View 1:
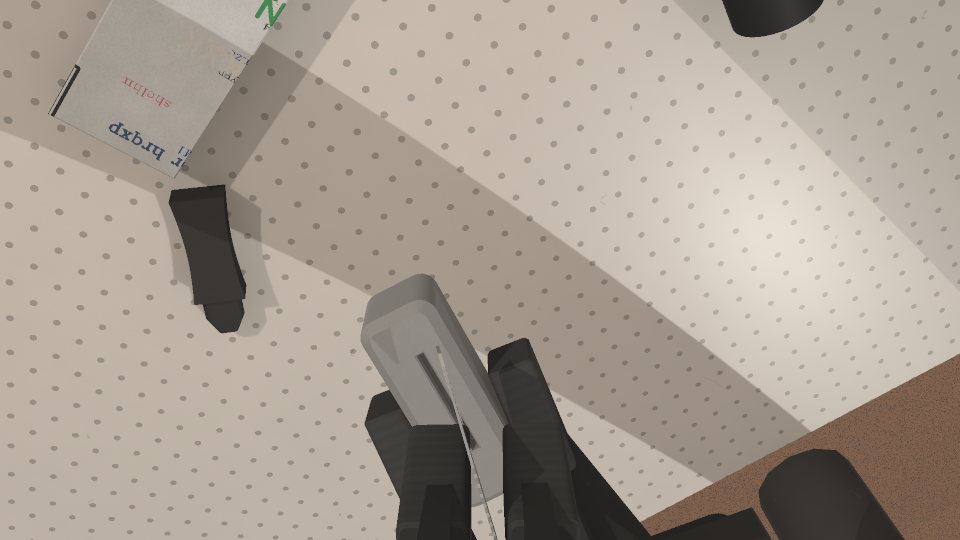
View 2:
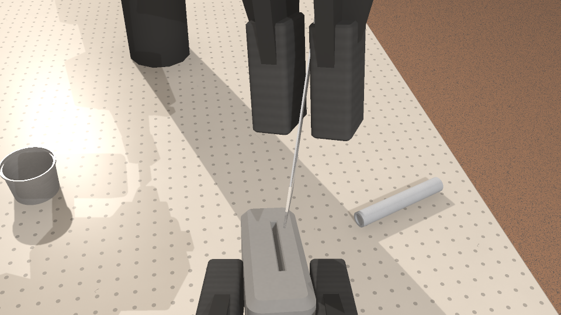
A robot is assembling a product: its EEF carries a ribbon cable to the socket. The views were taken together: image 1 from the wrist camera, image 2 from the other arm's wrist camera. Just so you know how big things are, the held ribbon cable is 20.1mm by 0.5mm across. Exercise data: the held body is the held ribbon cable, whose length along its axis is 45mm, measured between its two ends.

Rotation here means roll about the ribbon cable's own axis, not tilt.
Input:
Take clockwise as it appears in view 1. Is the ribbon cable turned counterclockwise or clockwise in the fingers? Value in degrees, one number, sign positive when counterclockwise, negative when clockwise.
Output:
15
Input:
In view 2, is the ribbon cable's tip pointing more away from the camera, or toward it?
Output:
away
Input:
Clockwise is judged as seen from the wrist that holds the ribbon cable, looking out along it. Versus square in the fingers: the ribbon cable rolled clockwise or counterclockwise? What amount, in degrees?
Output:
15° counterclockwise
